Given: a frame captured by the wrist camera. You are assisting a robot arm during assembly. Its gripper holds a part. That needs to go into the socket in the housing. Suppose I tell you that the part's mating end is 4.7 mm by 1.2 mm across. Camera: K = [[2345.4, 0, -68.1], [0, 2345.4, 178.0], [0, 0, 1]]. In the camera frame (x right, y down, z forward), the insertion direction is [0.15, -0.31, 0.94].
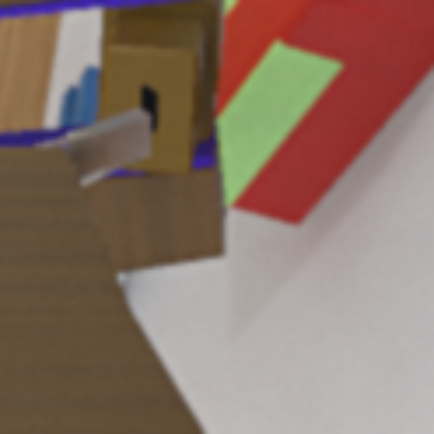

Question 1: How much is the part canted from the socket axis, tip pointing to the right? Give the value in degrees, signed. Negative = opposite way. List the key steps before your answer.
Tip at [144, 134]
10 mm back along its center line: [102, 150]
If it were straight, that would be at [137, 169]
The difference has a component of 38.0 px to the left
At about 11.93 px/mm, that's 38.0 / 11.93 = 3.2 mm
Its rear end leans asin(3.2 / 10) = 19° that way, so its tip points to the right
Answer: +19
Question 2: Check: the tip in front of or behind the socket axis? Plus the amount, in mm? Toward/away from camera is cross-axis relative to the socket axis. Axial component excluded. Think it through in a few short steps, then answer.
Tip at [144, 134], socket at [149, 111]
Gap along the axis ≈ 11.9 mm
Pushed straight in, it lands at [152, 96]
Its miss has a component of 16.1 px toward the viewer
Scale that way ≈ 10.32 px/mm
Offset = 16.1 / 10.32 = 1.6 mm
Answer: 1.6 mm in front
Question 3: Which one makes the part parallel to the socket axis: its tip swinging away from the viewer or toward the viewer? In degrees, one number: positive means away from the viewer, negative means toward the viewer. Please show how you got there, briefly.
Tip at [144, 134]
10 mm back along its center line: [102, 150]
If it were straight, that would be at [137, 169]
The difference has a component of 8.8 px toward the viewer
At about 11.28 px/mm, that's 8.8 / 11.28 = 0.8 mm
Its rear end leans asin(0.8 / 10) = 5° that way, so its tip points away from the viewer
Answer: -5
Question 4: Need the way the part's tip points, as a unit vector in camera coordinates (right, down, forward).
[0.44, -0.16, 0.89]
